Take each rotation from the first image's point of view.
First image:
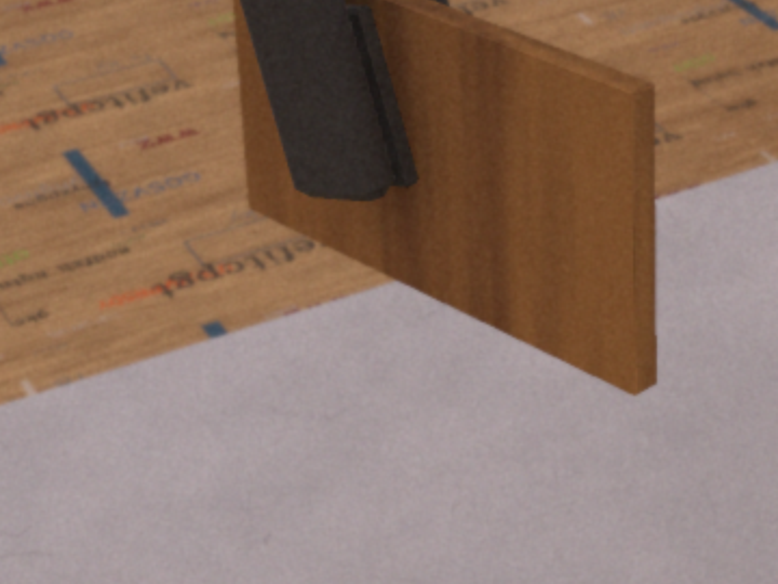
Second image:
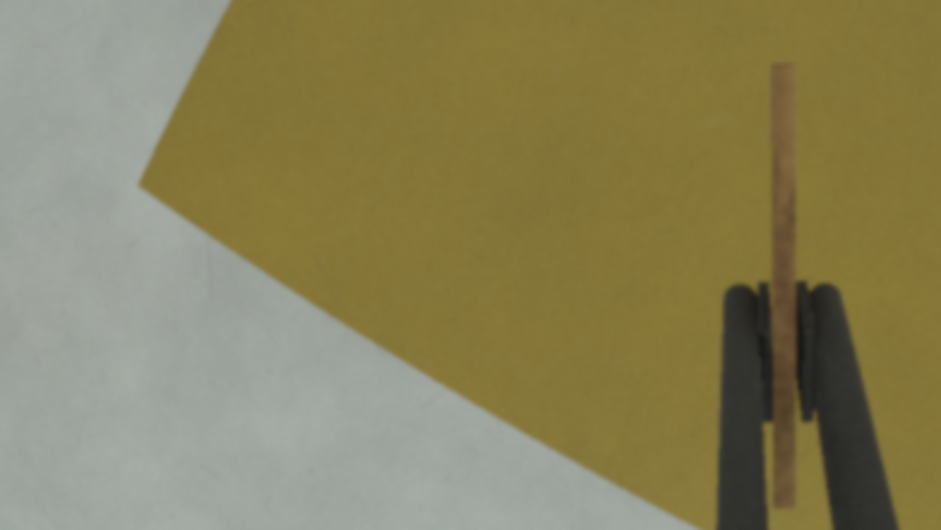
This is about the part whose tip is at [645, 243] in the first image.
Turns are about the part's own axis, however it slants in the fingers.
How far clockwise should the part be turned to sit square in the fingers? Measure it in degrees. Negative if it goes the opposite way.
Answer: -2.8

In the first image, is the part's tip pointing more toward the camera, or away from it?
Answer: Toward
